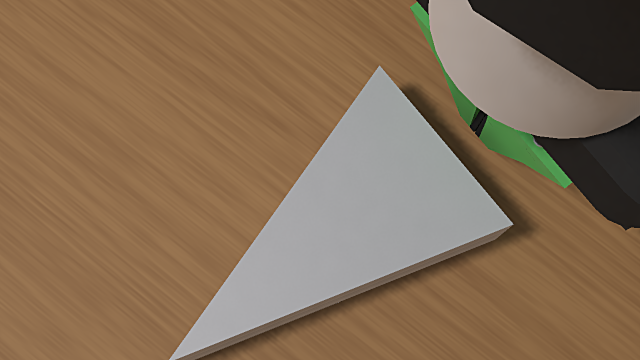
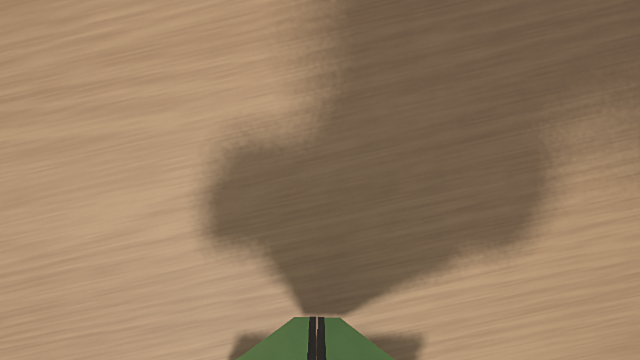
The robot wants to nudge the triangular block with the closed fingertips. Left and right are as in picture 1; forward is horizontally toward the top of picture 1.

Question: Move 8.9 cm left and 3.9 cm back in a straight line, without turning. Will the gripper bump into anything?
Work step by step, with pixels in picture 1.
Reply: Path of the gripper's tip: (486, 123) to (188, 253)
Height above the table: 1.1 cm to 1.1 cm
After 1.2 cm, a finger hits the triangular block at (444, 142).
Answer: Yes
